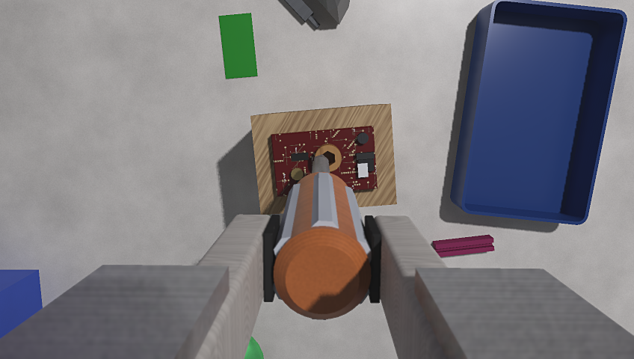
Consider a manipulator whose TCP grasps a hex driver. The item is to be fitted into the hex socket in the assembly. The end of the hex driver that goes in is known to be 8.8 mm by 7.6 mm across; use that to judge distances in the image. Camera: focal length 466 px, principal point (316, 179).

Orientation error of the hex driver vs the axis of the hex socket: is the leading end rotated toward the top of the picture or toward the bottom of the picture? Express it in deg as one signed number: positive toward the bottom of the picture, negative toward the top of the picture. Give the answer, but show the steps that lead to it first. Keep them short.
Leading end at (320, 161)
50 mm back along its center line: (320, 181)
If it were straight, that would be at (320, 175)
The difference has a component of 6.7 px toward the bottom of the picture
At about 2.24 px/mm, that's 6.7 / 2.24 = 3.0 mm
Its back end leans asin(3.0 / 50) = 3° that way, so its leading end points toward the top of the picture
Answer: -3

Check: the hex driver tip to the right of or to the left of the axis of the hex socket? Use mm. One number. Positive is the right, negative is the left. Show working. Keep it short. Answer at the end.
Leading end at (320, 161), hex socket at (328, 158)
Gap along the axis ≈ 16.2 mm
Pushed straight in, it lands at (320, 158)
Its miss has a component of 7.3 px to the left
Scale that way ≈ 1.72 px/mm
Offset = 7.3 / 1.72 = 4.2 mm
Answer: -4.2

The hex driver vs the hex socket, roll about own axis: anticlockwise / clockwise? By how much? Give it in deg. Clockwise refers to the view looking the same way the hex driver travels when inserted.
Clockwise, 16°
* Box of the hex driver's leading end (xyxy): [314, 155, 327, 168]
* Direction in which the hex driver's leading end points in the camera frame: [0.01, -0.21, 0.98]
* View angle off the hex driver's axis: 10°
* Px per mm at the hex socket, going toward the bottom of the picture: 1.7
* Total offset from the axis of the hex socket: 4.2 mm
